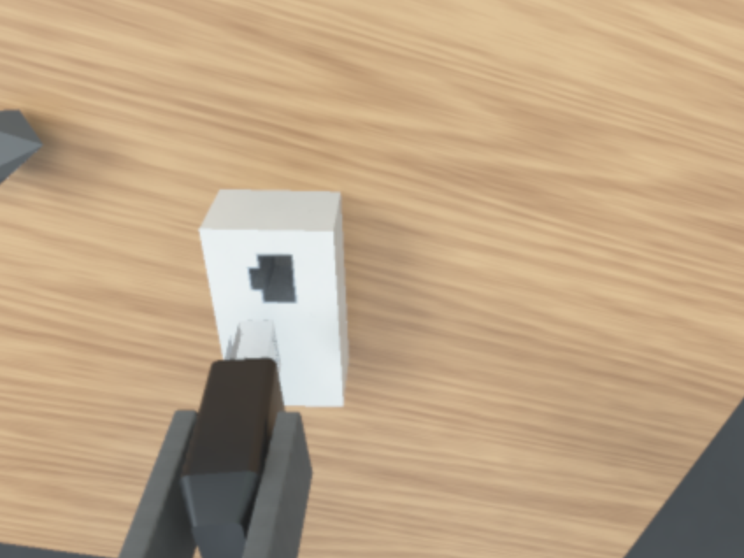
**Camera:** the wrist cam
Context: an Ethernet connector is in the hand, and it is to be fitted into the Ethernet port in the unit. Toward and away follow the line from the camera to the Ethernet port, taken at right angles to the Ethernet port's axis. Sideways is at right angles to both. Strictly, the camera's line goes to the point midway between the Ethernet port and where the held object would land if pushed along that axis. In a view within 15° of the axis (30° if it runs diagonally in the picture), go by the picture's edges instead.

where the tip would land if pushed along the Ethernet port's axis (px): [273, 299]
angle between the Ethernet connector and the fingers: 8.5°
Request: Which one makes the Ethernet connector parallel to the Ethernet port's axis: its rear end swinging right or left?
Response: left
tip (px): [260, 342]
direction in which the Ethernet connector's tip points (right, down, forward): [-0.10, -0.59, 0.80]
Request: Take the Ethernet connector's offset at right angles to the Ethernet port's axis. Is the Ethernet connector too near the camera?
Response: No
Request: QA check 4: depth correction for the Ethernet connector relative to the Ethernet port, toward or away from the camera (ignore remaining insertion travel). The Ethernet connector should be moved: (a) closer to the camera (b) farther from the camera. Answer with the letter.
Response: a
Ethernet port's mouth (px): [277, 279]
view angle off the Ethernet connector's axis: 39.4°
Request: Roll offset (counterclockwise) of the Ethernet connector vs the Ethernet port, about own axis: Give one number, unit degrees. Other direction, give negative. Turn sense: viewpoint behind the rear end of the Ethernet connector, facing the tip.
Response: 2.1
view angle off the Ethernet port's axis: 34.7°
